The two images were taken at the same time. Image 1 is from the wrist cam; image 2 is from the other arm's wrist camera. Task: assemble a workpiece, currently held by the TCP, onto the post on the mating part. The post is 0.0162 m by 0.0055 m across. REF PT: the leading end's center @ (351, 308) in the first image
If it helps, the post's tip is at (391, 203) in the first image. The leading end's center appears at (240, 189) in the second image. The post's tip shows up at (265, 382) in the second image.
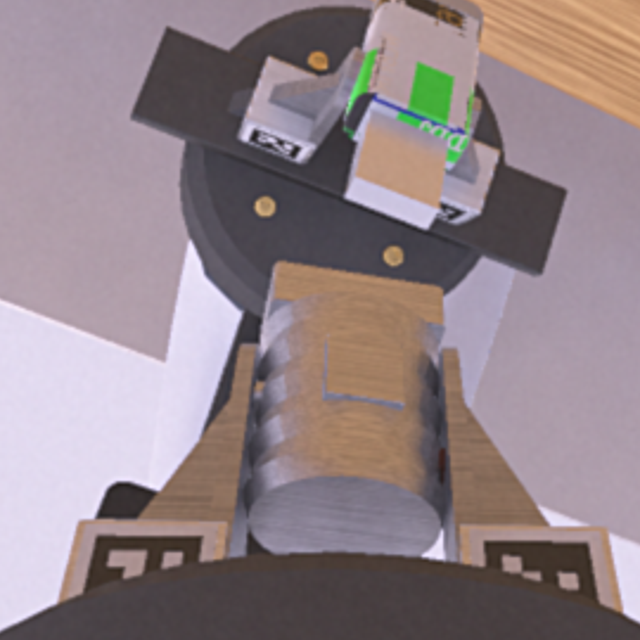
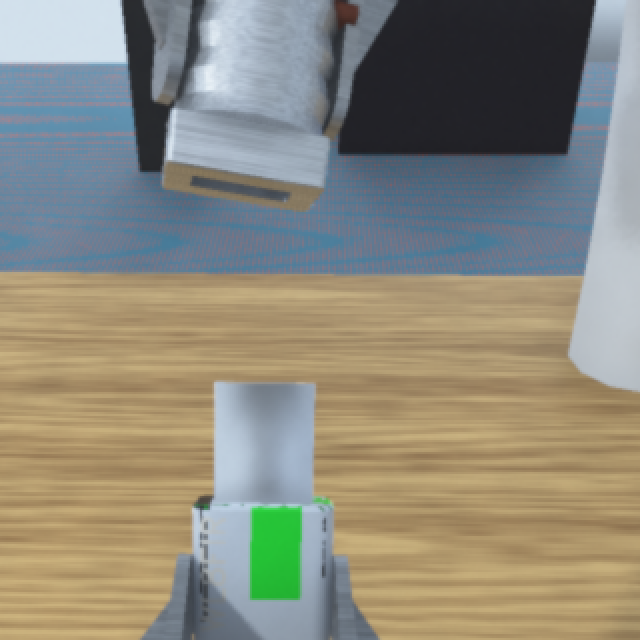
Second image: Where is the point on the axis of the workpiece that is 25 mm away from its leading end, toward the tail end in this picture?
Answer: (258, 36)
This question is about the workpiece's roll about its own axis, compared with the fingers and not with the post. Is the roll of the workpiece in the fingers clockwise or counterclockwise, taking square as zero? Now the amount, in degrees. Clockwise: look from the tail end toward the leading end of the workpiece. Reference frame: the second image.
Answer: Clockwise, 11 degrees
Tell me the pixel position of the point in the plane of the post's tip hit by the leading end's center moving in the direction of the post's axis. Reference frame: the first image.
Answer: (379, 175)
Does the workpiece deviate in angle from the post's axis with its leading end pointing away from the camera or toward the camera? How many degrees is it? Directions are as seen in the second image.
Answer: Toward, 7 degrees
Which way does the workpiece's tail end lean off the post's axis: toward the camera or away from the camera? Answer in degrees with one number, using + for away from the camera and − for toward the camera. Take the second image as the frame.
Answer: 7
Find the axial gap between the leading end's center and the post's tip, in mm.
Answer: 31 mm
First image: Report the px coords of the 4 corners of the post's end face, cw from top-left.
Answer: (355, 176), (439, 209), (426, 229), (344, 197)
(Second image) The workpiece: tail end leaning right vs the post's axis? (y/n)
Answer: Yes
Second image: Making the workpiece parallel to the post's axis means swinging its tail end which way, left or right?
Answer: Left
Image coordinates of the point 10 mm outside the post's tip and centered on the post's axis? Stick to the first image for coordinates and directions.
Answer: (384, 242)
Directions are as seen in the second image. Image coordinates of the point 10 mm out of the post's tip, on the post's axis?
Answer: (265, 320)
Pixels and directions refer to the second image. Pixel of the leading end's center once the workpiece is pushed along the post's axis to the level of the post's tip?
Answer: (239, 381)
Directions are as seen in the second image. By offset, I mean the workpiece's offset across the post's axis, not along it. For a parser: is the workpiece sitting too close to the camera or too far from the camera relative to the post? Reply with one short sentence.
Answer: It is too far from the camera.
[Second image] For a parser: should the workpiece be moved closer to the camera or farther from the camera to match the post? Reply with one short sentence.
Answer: It should be moved closer to the camera.
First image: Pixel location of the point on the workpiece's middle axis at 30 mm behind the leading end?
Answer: (346, 468)
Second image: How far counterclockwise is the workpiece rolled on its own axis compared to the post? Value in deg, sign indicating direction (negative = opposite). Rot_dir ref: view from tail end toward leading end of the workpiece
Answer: 10
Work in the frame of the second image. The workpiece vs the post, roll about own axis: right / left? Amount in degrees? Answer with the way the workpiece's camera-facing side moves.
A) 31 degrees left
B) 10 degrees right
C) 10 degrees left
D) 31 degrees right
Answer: B
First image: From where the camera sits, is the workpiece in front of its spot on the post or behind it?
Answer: in front
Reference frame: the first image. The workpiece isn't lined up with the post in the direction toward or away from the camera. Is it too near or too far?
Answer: Too near
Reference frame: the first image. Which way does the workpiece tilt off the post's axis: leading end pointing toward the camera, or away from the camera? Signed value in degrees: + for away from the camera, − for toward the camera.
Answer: 5
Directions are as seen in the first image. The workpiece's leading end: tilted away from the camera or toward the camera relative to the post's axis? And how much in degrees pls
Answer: Away, 5 degrees
